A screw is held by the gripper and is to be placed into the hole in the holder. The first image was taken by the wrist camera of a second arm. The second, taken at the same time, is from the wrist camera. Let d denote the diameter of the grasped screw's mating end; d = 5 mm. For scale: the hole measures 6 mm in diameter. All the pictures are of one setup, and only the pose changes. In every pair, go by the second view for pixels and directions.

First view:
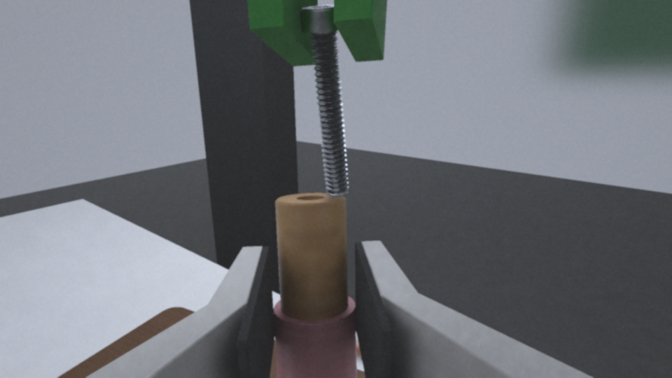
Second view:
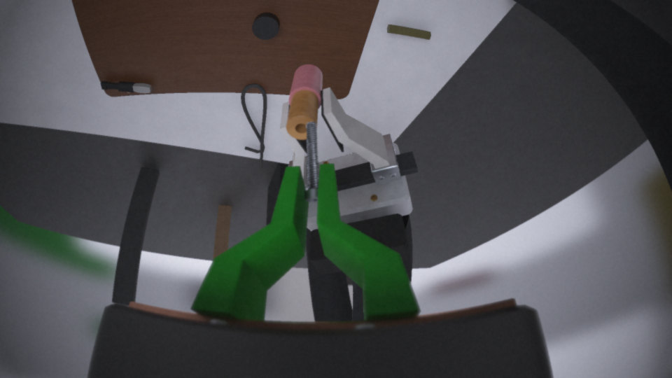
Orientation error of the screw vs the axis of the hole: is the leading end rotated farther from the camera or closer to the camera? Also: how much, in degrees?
20° closer
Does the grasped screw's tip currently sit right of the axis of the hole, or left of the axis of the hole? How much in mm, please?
4.5 mm right
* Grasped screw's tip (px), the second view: [311, 124]

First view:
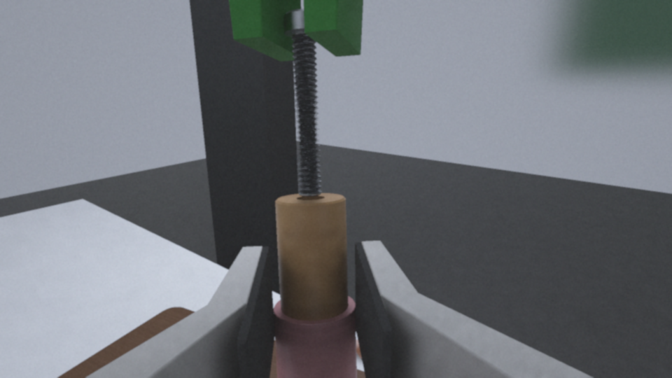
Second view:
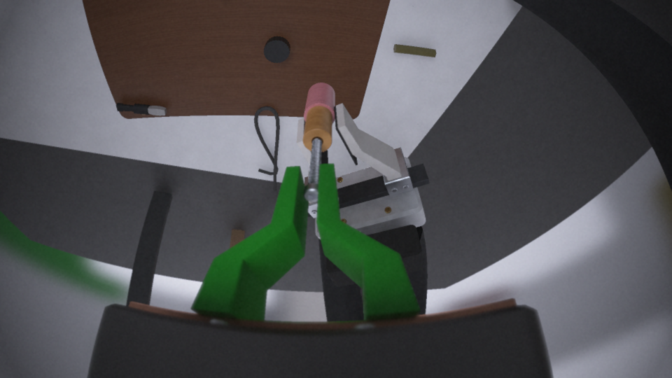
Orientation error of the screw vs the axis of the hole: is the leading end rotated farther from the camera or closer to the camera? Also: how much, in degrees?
0°
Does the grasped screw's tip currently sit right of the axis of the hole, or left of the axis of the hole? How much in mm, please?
0.1 mm left
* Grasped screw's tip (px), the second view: [317, 142]

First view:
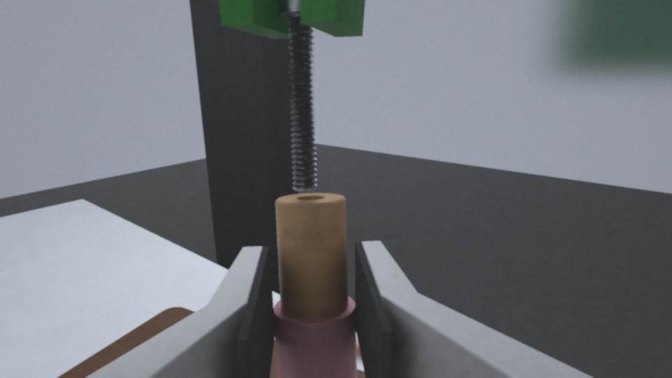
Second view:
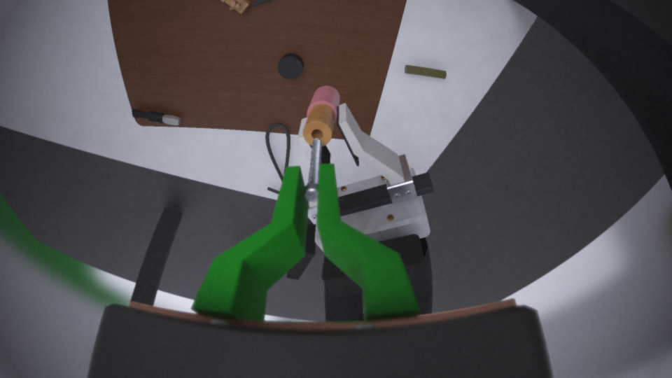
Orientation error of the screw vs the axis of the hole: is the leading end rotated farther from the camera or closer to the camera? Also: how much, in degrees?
6° closer
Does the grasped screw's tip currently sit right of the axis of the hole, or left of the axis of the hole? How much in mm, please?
0.9 mm right
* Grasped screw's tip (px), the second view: [317, 142]

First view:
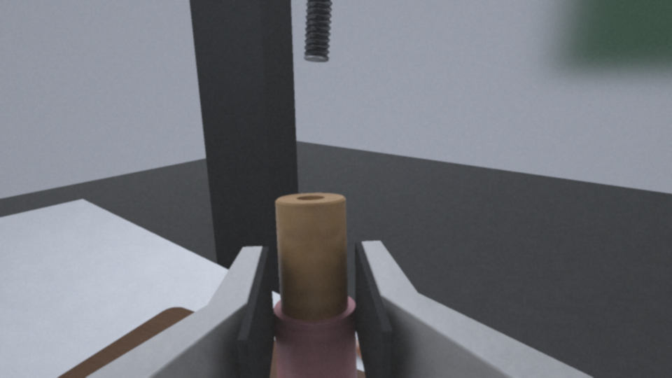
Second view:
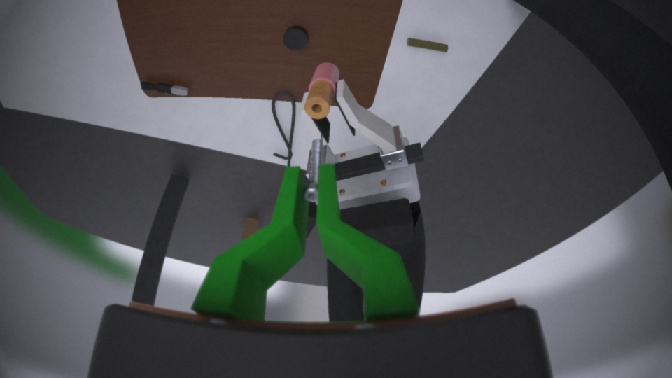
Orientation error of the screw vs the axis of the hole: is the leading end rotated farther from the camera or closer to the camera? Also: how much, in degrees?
2° farther
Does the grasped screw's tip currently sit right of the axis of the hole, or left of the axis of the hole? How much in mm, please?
4.7 mm right
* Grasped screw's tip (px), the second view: [317, 142]
